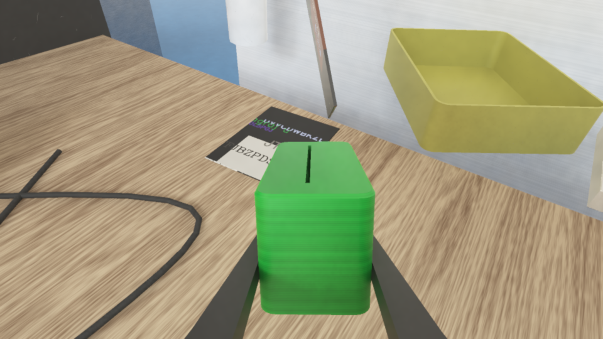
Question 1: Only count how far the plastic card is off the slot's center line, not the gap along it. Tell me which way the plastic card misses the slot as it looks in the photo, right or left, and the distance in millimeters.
Right, 8 millimeters
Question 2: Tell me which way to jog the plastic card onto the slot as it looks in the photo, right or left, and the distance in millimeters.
Left, 8 millimeters
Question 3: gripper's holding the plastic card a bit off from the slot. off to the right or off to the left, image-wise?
to the right
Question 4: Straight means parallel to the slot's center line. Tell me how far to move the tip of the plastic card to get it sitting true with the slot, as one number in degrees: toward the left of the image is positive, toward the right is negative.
11°
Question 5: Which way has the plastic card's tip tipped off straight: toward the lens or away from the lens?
Toward the lens, by 10°.
